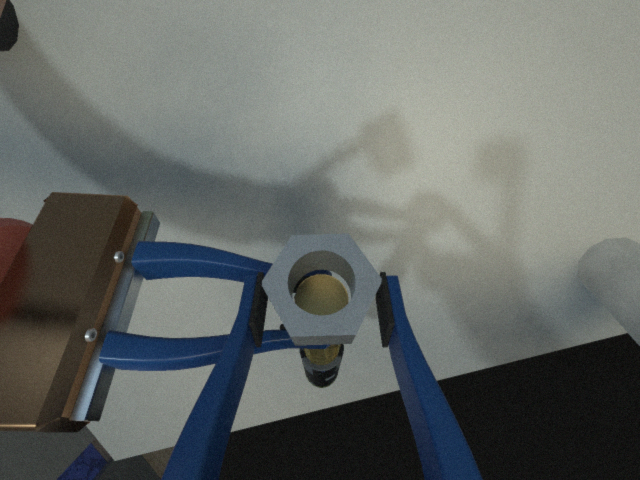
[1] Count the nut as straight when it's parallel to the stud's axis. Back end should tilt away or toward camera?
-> away
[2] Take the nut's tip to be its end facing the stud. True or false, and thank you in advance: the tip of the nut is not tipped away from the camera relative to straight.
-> False
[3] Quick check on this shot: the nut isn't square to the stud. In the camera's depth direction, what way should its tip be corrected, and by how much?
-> Toward the camera, 4°
